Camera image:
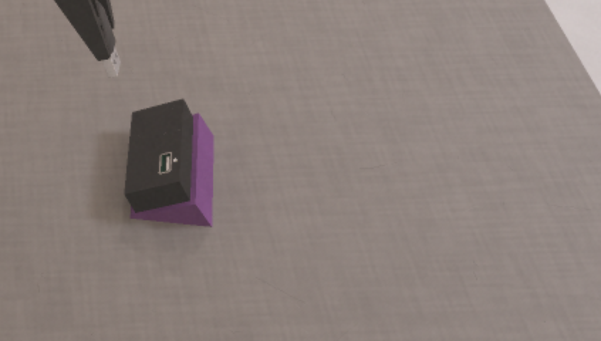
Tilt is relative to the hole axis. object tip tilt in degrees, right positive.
-7.3

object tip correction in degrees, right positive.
7.3

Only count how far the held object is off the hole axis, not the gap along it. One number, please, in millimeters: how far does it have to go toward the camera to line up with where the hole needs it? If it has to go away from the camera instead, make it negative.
-3.8 mm

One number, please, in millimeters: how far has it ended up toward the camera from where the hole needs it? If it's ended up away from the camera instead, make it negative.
+3.8 mm
